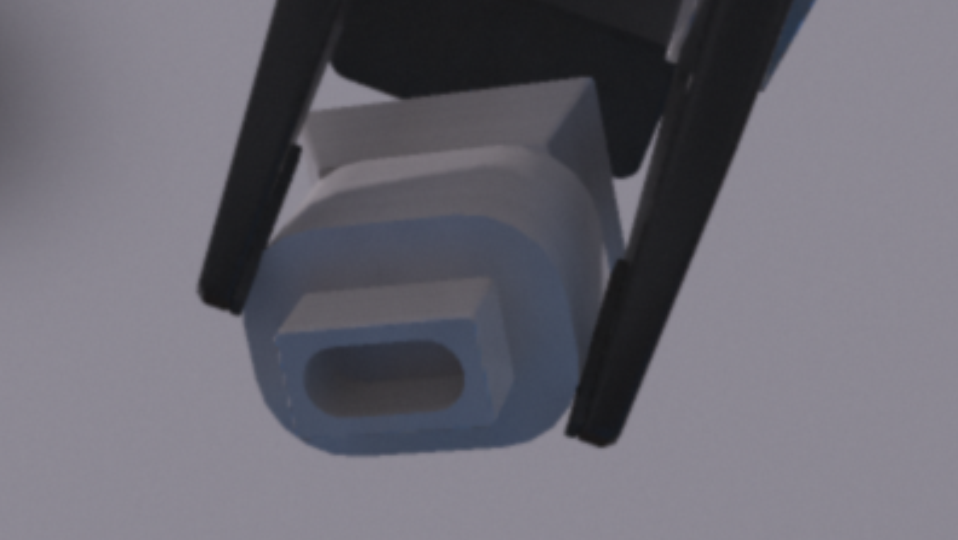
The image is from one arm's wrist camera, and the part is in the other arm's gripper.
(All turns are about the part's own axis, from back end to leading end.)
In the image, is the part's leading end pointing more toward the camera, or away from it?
Toward

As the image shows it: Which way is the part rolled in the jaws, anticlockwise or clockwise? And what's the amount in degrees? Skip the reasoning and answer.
Anticlockwise, 29 degrees

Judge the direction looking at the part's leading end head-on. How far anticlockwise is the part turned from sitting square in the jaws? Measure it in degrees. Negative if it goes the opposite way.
+29

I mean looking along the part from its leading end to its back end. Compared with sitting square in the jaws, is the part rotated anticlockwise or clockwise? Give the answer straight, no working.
Anticlockwise
